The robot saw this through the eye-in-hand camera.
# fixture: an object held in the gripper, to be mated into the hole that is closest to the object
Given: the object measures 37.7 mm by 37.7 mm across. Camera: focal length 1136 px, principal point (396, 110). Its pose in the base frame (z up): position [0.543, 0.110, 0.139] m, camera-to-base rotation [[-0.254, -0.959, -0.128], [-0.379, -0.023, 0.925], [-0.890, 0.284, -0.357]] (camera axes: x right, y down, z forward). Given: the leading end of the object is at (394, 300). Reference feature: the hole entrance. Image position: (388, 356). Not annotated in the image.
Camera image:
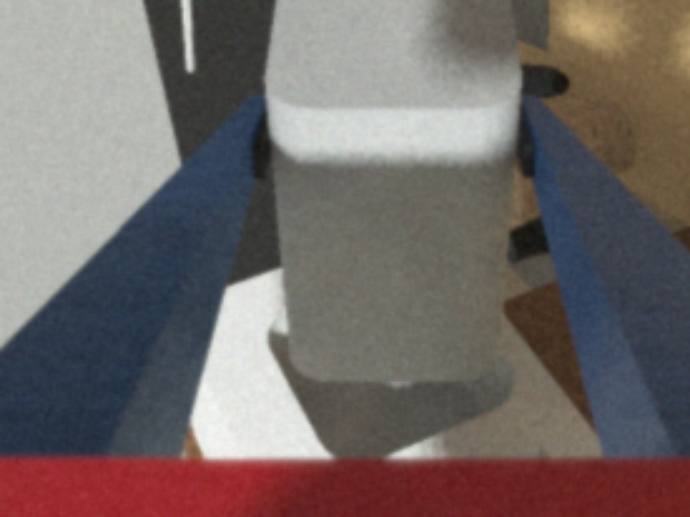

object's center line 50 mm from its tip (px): (393, 88)
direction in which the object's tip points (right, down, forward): [0.00, 0.78, 0.62]
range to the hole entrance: 22.2 cm
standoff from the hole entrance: 11.0 mm
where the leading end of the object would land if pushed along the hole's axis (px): (394, 338)
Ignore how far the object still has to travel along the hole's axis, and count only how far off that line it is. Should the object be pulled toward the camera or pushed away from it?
pulled
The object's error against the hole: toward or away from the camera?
Away
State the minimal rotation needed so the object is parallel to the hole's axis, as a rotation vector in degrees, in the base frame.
[0, 0, 0]
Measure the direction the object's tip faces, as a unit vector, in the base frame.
[-0.83, 0.56, 0.00]
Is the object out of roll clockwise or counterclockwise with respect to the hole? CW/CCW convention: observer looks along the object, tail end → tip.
clockwise
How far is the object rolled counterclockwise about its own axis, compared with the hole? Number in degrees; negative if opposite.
-27
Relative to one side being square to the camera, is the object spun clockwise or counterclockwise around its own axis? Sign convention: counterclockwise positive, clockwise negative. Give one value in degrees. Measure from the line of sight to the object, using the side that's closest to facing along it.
0
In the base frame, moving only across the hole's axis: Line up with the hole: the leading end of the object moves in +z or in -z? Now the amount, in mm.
+z, 2.9 mm
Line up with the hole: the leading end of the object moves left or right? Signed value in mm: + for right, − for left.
-1.1
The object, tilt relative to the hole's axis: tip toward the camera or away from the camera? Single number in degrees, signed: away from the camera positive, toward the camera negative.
0
